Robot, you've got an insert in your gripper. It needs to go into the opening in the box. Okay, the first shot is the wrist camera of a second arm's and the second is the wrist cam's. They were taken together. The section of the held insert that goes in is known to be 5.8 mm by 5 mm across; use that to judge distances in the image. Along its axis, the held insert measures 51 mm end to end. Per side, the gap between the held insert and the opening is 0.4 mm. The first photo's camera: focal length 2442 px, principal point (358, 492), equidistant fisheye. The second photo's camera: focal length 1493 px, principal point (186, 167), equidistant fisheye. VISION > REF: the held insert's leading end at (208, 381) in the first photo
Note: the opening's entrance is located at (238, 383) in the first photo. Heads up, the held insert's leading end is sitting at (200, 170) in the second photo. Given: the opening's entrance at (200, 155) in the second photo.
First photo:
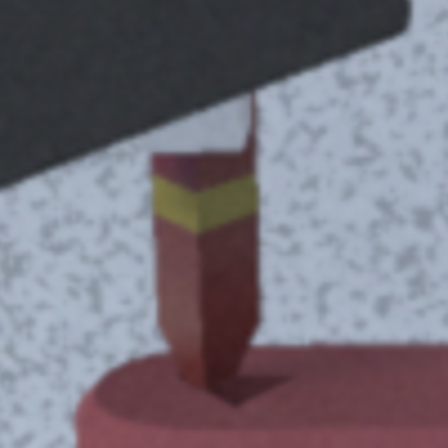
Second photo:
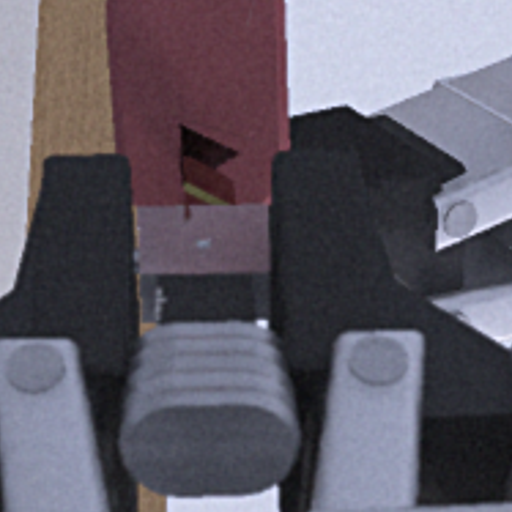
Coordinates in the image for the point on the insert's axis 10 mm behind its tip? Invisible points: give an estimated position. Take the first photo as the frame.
(202, 203)
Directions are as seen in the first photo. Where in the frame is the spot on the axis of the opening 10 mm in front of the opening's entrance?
(233, 205)
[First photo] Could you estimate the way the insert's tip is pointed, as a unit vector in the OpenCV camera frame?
[0.01, 0.94, 0.34]
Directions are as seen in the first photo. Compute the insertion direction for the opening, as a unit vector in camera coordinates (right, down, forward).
[0.01, 0.94, 0.34]
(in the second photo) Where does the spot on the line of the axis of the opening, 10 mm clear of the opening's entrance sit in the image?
(201, 196)
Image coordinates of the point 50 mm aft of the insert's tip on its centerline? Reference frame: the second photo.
(210, 444)
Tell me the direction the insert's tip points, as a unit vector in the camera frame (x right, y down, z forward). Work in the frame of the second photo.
[0.00, -0.40, 0.92]
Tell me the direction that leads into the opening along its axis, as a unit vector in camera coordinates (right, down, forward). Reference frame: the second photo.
[0.00, -0.40, 0.92]
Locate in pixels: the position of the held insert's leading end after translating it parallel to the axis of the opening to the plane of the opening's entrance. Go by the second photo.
(200, 170)
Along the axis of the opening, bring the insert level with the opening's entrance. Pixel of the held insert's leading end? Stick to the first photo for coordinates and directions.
(208, 384)
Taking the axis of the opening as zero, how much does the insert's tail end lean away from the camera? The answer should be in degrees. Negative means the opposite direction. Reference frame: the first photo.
0.0
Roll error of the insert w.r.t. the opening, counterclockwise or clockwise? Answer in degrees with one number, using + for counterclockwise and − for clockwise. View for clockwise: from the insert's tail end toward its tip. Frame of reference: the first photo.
-1.7
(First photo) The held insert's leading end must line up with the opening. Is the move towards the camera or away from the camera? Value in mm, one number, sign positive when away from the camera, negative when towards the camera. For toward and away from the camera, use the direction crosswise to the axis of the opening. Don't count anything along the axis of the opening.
-0.1
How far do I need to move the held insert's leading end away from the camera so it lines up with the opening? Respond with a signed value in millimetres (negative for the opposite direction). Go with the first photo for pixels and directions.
-0.1
